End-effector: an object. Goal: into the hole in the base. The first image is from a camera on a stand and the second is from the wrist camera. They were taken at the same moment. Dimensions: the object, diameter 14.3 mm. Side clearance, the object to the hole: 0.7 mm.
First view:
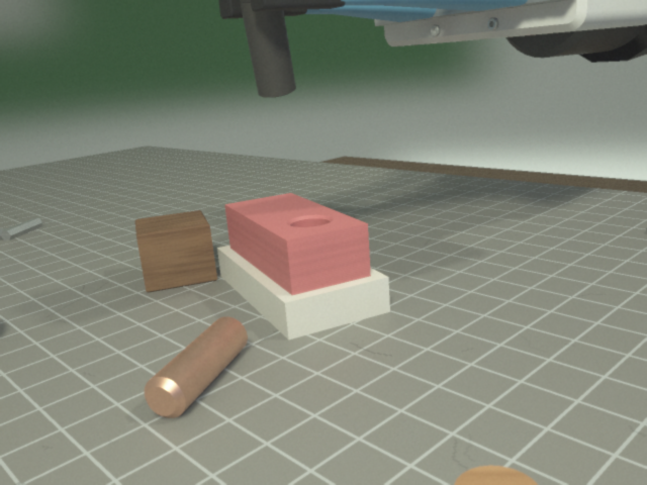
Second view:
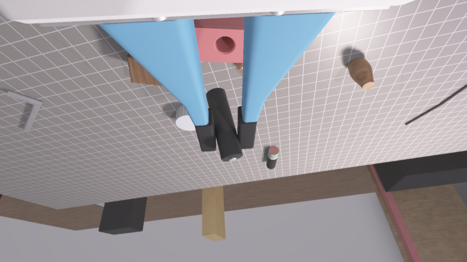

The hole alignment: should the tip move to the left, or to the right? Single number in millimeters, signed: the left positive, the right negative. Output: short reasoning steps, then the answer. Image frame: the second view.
Tip at [215, 93], hole at [224, 45]
Gap along the axis ≈ 48.6 mm
Pushed straight in, it lands at [213, 49]
Its miss has a component of 11.2 px to the left
Scale that way ≈ 1.2 px/mm
Offset = 11.2 / 1.2 = 9.3 mm
=> -9.3
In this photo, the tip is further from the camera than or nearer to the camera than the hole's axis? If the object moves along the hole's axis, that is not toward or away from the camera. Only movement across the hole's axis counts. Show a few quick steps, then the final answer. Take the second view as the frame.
The second view: tip at [215, 93], hole at [224, 45]
The first view: tip at [277, 91], hole at [309, 220]
Let g be the gap along the axis, d the offset away from the second view's camera, and s the offset to the right in the second view
s ≈ -9.3 mm
In the second view it looks 31.8 mm out along the axis: 0.6 g + 0.8 d + 0.03 s = 31.8
In the first view it looks 48.7 mm out along the axis: 0.97 g - 0.12 d - 0.22 s = 48.7
Solving: g = 48.6 mm, d = 3.7 mm
=> Further
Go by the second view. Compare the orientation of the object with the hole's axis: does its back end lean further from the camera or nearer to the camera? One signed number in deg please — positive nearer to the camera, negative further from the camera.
-11
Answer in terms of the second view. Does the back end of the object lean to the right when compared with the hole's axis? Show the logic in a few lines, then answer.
Tip at [215, 93]
50 mm back along its center line: [232, 158]
If it were straight, that would be at [217, 154]
The difference has a component of 14.1 px to the right
At about 1.6 px/mm, that's 14.1 / 1.6 = 8.8 mm
Its back end leans asin(8.8 / 50) = 10° that way, so its tip points to the left
=> Yes
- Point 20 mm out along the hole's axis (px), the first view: [305, 169]
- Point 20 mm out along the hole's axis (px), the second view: [226, 61]
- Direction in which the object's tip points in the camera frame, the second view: [-0.25, -0.90, 0.36]
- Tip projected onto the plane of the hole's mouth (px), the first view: [289, 218]
